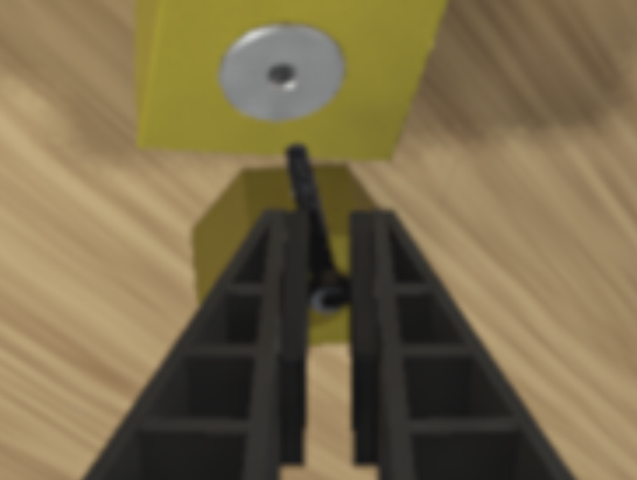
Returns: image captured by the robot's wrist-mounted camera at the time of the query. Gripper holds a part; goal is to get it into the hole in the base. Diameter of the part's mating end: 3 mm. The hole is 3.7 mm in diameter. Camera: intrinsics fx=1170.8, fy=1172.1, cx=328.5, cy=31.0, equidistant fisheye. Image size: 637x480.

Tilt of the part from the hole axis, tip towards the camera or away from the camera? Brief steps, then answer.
If it were straight, the part would be seen about 46° from end-on
It's seen about 41° from end-on
Its tail end leans 46 - 41 = 5° towards the camera, so its tip points away from the camera
Final answer: away
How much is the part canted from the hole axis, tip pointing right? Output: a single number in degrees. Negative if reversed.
-3
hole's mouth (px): (282, 76)
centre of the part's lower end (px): (295, 151)
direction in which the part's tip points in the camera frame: [-0.17, -0.57, 0.81]
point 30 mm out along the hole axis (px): (312, 260)
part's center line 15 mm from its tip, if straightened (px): (312, 248)
